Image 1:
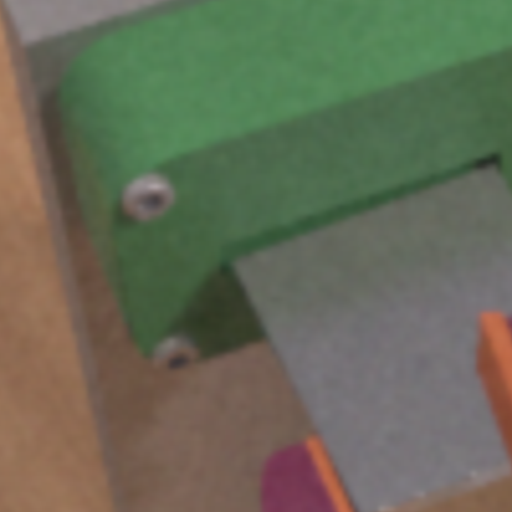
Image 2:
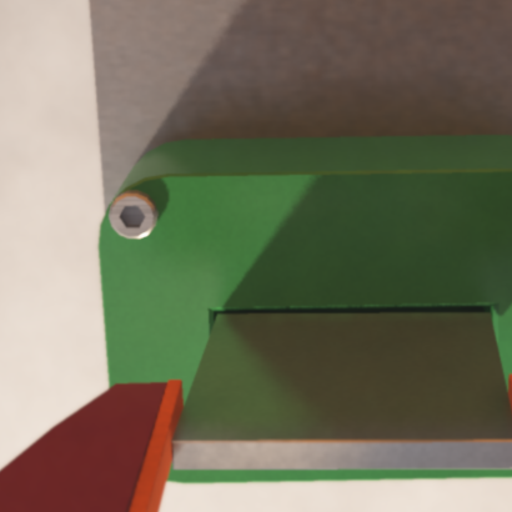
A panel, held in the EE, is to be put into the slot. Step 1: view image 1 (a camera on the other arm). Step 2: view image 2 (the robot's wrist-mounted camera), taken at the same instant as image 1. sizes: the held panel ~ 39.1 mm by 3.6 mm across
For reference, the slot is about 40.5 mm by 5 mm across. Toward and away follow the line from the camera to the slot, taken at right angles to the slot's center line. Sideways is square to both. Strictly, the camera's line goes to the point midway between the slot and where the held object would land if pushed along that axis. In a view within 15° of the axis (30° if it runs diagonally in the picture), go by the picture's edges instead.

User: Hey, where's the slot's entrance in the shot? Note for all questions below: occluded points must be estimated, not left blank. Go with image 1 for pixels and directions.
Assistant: (361, 212)
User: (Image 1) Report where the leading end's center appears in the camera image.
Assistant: (364, 219)
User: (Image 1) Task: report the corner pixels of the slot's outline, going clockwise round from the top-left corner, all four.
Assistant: (221, 248), (497, 155), (497, 177), (224, 269)
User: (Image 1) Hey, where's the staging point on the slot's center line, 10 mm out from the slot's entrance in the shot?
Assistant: (389, 267)
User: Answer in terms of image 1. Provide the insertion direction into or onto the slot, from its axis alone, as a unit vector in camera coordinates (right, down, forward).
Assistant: [-0.32, -0.72, 0.62]
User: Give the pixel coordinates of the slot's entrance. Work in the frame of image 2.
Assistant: (354, 325)
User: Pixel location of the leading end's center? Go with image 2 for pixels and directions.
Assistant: (353, 324)
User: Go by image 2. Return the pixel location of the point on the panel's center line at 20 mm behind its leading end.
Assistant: (350, 377)
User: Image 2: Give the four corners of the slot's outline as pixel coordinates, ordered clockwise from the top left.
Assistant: (212, 311), (494, 307), (493, 339), (214, 344)
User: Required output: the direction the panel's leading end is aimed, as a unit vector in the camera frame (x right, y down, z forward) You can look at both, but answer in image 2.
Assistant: [0.02, -0.31, 0.95]
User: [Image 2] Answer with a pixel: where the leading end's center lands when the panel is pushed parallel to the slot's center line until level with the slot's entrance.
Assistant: (353, 322)
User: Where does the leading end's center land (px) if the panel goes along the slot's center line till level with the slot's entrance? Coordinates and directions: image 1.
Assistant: (361, 214)
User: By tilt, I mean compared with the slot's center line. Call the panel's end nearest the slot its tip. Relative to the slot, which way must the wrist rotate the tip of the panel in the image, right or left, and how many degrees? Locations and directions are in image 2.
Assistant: Left, 2 degrees
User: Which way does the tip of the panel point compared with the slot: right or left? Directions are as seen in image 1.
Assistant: Left
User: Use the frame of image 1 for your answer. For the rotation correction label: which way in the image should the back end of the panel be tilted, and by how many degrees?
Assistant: Left, 2°
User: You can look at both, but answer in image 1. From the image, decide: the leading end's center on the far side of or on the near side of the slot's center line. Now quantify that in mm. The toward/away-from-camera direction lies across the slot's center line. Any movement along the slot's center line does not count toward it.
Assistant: 0.5 mm to the far side
